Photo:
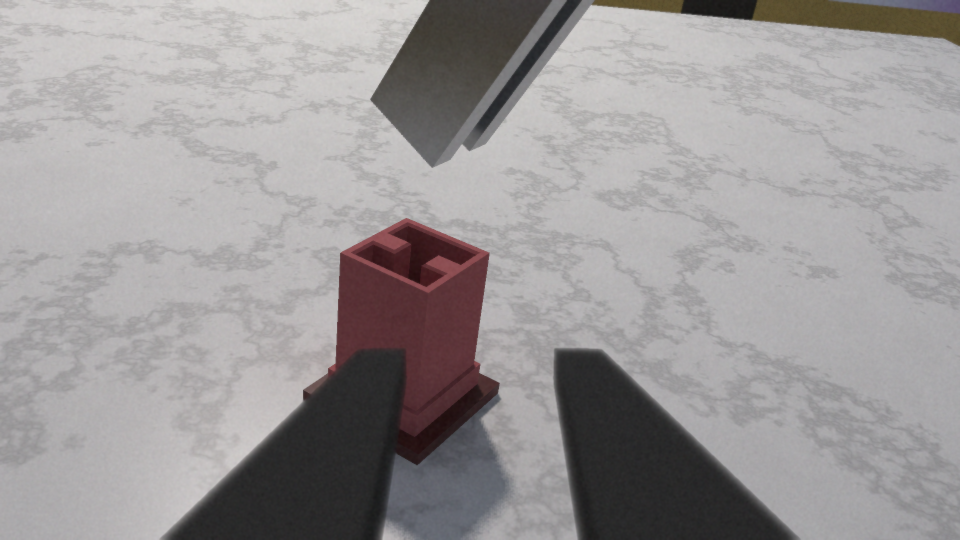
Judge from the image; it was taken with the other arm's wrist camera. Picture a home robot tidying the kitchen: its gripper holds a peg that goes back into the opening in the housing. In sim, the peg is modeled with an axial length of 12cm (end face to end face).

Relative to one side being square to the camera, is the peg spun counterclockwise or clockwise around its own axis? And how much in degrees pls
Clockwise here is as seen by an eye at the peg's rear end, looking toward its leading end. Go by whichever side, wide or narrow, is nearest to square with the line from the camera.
Clockwise, 21°
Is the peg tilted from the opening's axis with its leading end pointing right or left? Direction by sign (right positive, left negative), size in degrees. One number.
-23
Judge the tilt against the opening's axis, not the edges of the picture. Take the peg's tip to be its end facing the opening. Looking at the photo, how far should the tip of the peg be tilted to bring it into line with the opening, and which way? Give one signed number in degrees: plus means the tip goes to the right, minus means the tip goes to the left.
23°
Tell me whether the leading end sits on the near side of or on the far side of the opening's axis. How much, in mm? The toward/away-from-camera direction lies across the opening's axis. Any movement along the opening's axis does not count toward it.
Near side, 0.1 mm
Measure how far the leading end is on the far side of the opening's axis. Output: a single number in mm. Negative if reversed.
-0.1
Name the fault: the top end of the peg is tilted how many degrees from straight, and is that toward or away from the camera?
18 degrees toward the camera
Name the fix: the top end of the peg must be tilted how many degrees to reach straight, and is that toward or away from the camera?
18 degrees away from the camera
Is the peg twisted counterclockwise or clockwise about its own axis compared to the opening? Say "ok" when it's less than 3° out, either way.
ok
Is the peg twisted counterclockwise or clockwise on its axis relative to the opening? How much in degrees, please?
Clockwise, 1°
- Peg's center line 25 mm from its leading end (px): [462, 73]
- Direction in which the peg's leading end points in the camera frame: [-0.50, 0.58, 0.65]
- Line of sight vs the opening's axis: 61°
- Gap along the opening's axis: 52.0 mm
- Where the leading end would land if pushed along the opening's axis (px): [416, 252]
